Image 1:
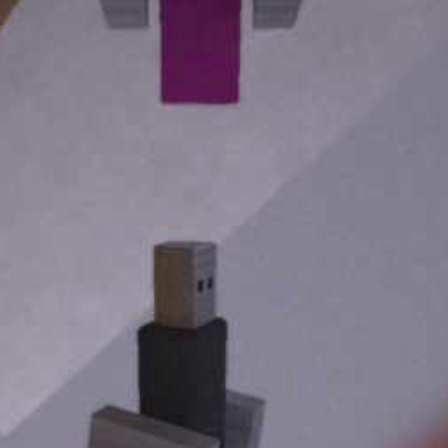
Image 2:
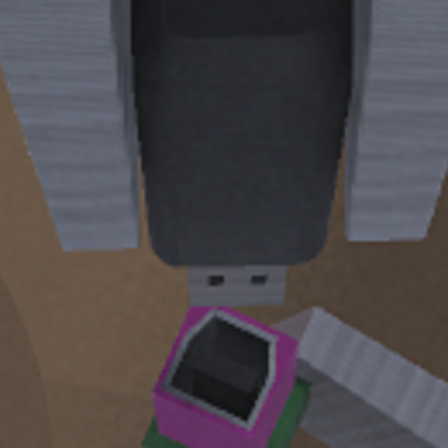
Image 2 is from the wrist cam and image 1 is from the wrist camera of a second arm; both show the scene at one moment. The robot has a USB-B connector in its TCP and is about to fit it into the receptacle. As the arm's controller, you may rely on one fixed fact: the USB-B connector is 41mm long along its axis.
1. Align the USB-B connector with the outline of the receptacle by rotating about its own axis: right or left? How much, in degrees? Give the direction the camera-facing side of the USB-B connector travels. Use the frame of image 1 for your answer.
Right, 26°
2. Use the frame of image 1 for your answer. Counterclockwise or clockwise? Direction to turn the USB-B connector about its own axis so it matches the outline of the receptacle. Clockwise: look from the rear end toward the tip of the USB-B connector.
Clockwise
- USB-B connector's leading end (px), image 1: (183, 244)
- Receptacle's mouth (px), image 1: (199, 103)
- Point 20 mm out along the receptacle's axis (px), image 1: (198, 249)
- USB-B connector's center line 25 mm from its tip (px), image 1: (183, 402)
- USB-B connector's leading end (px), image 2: (235, 262)
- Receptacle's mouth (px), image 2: (225, 366)
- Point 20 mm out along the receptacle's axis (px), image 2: (223, 283)
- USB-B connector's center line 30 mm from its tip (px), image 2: (241, 69)
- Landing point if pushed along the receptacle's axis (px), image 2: (235, 345)
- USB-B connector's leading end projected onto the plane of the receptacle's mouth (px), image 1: (183, 103)
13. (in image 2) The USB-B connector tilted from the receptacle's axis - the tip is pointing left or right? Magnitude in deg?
Left, 1°
